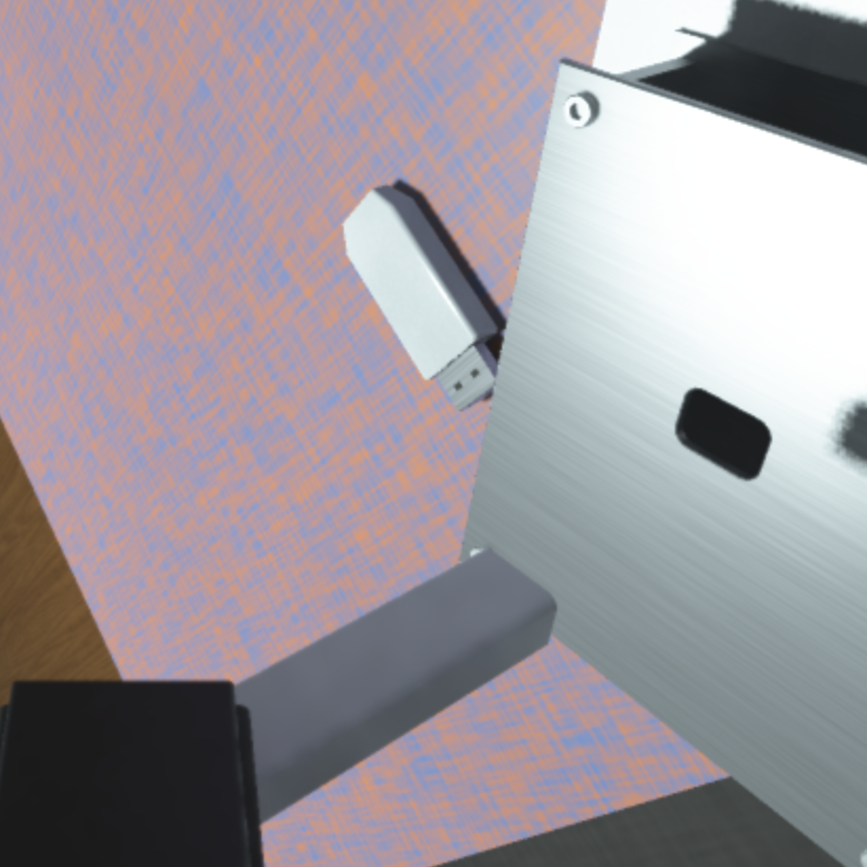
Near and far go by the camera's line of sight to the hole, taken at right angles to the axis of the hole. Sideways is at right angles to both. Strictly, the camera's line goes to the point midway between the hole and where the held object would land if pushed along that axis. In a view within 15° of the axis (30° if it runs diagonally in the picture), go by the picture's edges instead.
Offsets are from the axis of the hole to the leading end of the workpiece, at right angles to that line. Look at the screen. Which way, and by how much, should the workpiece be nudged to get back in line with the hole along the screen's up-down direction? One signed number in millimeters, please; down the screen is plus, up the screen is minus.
-4.5 mm
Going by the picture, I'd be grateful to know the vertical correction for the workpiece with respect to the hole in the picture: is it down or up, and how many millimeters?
Up, 4.5 mm
